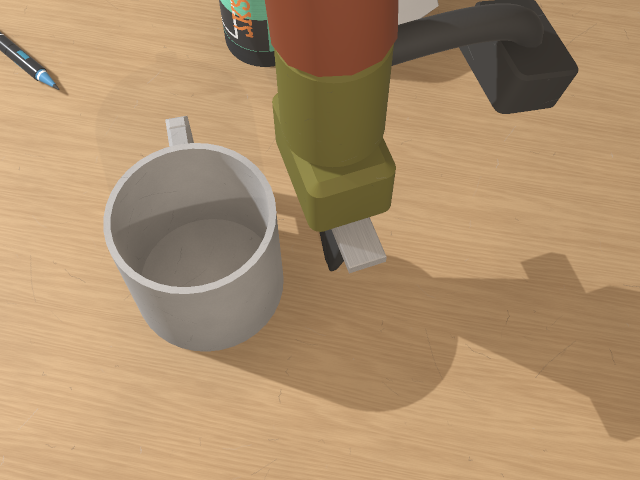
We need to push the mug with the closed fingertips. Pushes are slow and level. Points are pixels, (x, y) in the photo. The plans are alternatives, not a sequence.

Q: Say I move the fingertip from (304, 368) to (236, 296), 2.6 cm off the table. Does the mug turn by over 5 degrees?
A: No.

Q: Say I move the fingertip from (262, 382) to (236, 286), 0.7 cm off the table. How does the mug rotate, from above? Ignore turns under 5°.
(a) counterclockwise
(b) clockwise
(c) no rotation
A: a

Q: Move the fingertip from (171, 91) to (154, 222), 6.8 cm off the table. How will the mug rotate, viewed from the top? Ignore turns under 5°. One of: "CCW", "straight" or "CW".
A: CCW

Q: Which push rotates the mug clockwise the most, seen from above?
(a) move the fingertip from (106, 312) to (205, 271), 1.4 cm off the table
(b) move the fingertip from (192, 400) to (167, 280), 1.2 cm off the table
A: (b)

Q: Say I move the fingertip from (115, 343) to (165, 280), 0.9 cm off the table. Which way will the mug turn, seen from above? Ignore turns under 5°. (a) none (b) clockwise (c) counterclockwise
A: b

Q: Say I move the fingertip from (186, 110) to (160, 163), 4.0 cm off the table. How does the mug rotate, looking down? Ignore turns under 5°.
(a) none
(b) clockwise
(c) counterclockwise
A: c

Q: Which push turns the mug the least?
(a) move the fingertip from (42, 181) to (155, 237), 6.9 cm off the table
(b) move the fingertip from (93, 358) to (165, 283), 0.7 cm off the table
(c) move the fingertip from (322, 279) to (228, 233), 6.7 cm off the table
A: (c)
